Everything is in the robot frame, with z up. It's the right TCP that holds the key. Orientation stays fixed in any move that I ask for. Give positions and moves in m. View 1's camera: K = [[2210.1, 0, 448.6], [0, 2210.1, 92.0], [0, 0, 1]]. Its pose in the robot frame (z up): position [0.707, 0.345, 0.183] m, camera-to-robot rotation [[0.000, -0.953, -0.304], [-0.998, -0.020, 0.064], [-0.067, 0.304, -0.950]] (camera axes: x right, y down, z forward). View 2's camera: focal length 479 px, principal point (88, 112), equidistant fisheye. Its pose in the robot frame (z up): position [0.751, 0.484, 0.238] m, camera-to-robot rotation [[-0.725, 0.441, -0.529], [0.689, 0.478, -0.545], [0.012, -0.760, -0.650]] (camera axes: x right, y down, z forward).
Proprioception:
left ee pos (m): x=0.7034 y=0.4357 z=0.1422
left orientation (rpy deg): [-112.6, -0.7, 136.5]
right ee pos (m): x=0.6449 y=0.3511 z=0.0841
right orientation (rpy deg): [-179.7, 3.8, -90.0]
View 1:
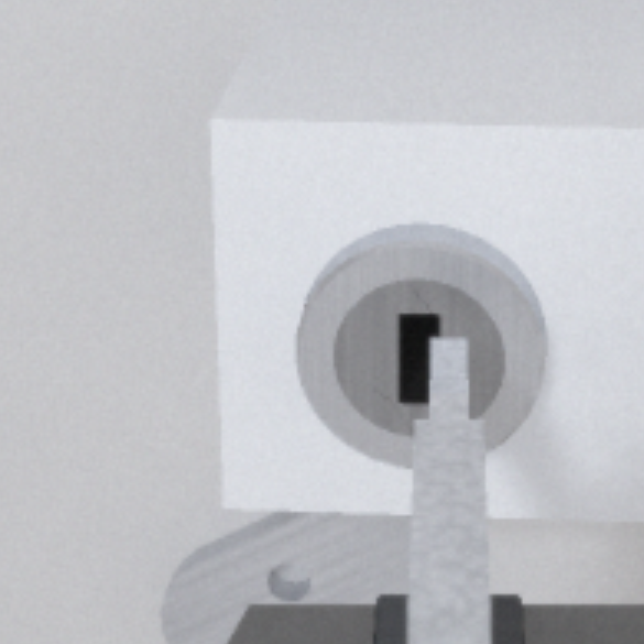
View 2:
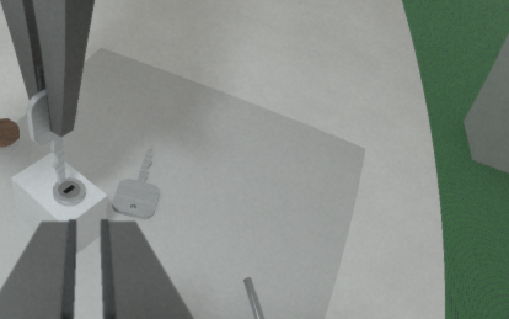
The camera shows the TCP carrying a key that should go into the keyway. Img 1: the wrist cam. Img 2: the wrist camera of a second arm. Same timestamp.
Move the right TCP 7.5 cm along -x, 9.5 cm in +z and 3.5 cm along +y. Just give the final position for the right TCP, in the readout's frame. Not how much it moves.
x=0.5699 y=0.3861 z=0.1791
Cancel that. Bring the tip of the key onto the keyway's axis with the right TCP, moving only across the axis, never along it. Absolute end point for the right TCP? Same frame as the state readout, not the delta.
x=0.6410 y=0.3537 z=0.0841
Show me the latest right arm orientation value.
[-179.7, 3.8, -90.0]
